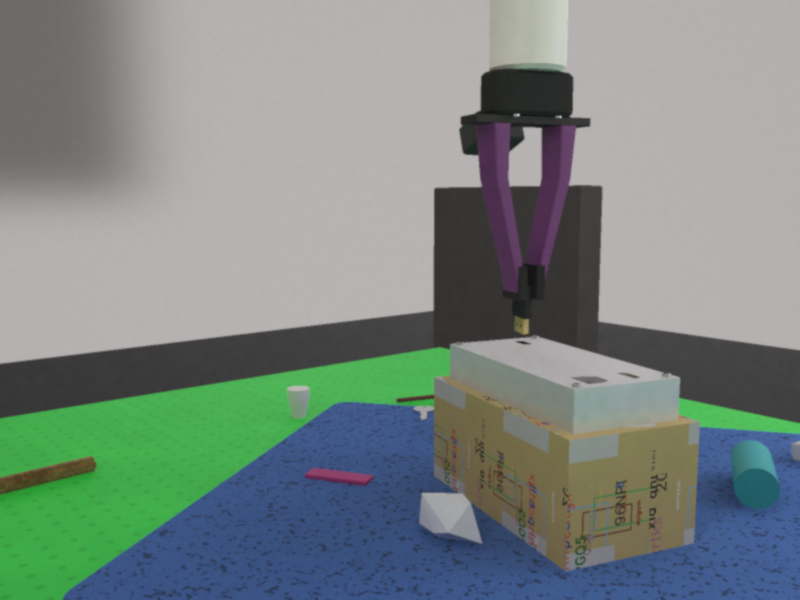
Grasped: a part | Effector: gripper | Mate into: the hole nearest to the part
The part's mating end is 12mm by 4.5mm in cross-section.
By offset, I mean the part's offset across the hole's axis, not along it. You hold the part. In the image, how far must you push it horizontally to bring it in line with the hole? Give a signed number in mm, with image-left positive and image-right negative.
-1.5 mm
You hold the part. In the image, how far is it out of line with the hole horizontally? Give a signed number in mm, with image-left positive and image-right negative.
+1.5 mm
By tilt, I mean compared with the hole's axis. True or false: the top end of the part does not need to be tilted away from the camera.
False
